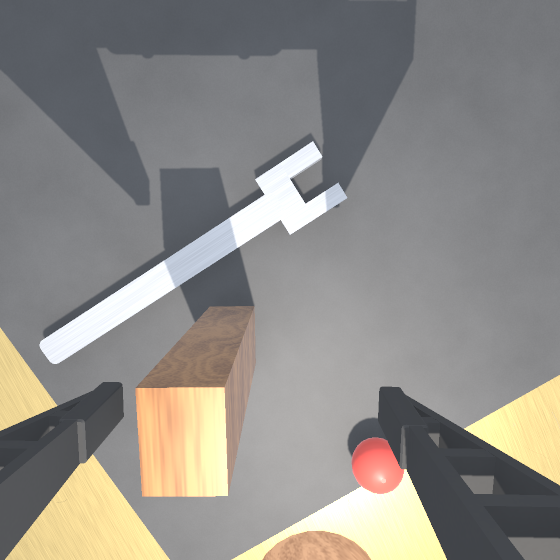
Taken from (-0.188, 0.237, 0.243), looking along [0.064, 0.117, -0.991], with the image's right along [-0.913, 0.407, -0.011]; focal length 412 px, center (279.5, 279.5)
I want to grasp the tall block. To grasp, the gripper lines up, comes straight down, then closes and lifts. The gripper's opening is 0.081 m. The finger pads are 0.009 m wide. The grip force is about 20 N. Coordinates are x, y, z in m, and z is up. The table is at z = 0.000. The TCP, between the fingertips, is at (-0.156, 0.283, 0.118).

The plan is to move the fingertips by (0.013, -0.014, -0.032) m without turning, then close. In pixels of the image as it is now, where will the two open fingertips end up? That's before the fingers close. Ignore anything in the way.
(108, 348) and (314, 351)

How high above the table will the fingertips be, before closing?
0.086 m

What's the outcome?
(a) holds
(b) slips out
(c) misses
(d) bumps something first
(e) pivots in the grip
a

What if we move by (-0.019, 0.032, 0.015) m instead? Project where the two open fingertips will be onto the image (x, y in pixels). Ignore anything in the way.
(211, 495) and (493, 500)

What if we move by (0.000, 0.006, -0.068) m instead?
(183, 351) and (351, 354)

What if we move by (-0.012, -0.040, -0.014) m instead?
(118, 264) and (357, 268)

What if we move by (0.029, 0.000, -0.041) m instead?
(99, 385) and (291, 388)
